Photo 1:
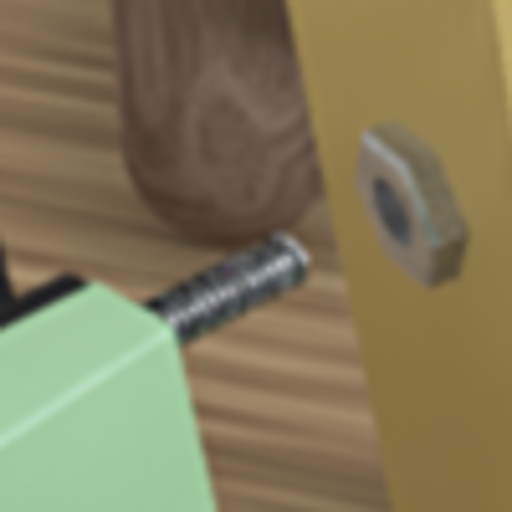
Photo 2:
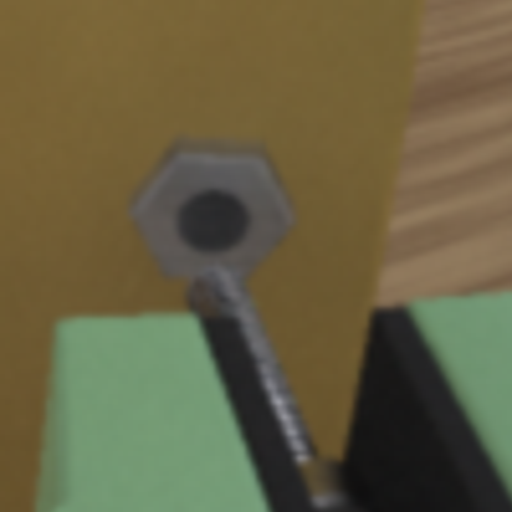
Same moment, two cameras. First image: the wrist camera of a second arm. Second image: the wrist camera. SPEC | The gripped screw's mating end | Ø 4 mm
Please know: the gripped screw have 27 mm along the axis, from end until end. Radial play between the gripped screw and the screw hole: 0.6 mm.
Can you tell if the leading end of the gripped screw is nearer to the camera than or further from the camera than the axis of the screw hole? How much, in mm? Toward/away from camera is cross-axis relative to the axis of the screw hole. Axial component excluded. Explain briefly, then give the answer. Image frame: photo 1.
Photo 1: tip at (291, 257), screw hole at (392, 212)
Photo 2: tip at (213, 288), screw hole at (213, 222)
Let g be the gap along the axis, d the offset away from photo 1's camera, and s the offset downward in photo 1
s ≈ 0.3 mm
In photo 1 it looks 7.3 mm out along the axis: 0.94 g + 0.34 d = 7.3
In photo 2 it looks -0.2 mm across the axis (right is positive): -0.91 d + 0.42 s = -0.2
Solving: g = 7.6 mm, d = 0.4 mm
Answer: 0.4 mm further
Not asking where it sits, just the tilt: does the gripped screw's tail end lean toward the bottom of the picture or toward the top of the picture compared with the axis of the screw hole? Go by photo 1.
Down
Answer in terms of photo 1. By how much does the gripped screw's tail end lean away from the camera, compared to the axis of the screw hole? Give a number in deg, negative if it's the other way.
-9
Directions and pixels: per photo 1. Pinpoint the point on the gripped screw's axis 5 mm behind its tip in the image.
(230, 289)
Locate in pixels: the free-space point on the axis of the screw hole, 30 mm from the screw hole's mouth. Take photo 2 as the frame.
(229, 502)
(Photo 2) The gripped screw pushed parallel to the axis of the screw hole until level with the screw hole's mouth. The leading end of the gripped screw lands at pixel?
(209, 227)
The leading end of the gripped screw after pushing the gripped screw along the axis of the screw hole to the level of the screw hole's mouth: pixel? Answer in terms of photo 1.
(392, 217)
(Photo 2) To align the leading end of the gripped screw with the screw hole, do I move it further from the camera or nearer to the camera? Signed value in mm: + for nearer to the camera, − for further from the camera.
+0.4
